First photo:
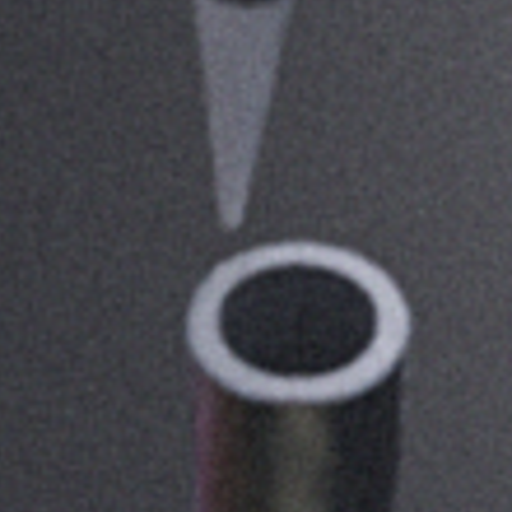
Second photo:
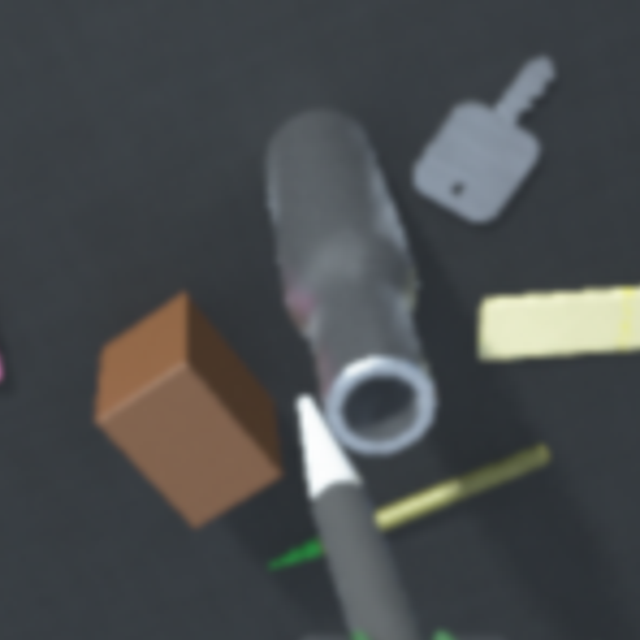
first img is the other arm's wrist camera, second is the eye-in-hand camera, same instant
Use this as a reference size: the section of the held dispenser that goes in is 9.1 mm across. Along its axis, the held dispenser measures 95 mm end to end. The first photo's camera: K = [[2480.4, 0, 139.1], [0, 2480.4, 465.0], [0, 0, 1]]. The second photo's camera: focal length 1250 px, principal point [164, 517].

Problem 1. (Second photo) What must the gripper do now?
Tilt the held dispenser's back end 5° left, pivoting on its tip. Move the held dispenser 13.8 mm right and 5.4 mm away from the camera. Then push it straight in.
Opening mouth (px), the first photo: [297, 319]
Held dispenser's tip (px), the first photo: [230, 220]
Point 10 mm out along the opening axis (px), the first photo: [298, 244]
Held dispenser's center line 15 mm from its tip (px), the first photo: [236, 114]
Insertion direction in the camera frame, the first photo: [0.04, 0.65, 0.76]
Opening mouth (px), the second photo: [380, 408]
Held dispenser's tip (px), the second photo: [305, 401]
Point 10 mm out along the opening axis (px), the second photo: [387, 436]
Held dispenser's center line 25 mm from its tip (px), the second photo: [330, 473]
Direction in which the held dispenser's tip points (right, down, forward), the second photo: [-0.09, -0.59, 0.81]
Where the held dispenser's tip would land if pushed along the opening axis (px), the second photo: [305, 400]
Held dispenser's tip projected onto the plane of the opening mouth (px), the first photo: [230, 222]
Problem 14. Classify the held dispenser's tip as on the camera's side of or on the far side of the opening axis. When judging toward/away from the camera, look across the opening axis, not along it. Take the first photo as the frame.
Far side
